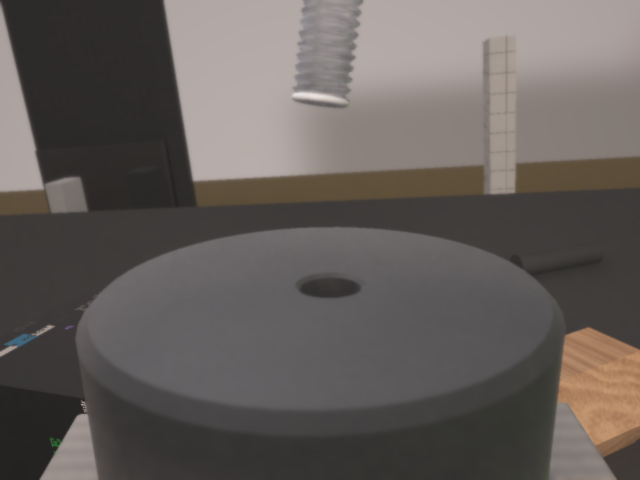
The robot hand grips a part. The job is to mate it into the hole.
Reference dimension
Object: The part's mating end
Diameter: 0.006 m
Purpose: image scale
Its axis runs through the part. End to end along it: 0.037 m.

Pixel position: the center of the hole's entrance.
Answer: x=330, y=284

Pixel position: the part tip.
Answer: x=319, y=103

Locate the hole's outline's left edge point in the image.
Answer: x=299, y=285

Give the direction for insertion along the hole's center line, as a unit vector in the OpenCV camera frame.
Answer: [0.02, 0.96, 0.28]

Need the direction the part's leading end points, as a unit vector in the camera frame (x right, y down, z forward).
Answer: [-0.13, 0.98, 0.13]

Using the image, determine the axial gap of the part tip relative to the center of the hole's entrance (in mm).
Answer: 21.4 mm

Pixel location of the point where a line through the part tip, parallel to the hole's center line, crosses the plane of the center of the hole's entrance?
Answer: x=324, y=301

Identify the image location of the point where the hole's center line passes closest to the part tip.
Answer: x=326, y=101

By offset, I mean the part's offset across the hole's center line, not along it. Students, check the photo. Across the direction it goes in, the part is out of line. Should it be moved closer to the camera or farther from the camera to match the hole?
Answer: Farther

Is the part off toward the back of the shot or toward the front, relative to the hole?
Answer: Toward the front

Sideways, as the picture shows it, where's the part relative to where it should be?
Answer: Too far left

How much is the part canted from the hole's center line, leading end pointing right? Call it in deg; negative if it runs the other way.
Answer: -8

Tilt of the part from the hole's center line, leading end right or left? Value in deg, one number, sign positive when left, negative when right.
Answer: 8

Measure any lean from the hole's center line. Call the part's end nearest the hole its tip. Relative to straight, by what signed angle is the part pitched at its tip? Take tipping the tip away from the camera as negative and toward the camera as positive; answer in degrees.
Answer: +9°
